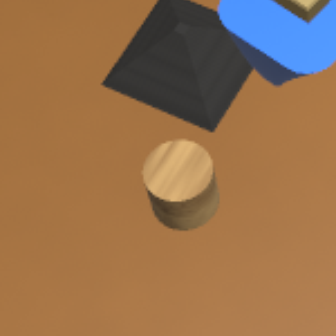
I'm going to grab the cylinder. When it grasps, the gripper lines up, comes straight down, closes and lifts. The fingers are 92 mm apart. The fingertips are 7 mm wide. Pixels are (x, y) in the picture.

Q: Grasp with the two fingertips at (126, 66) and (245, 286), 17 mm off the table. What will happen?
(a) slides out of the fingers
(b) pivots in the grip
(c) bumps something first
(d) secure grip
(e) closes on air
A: d
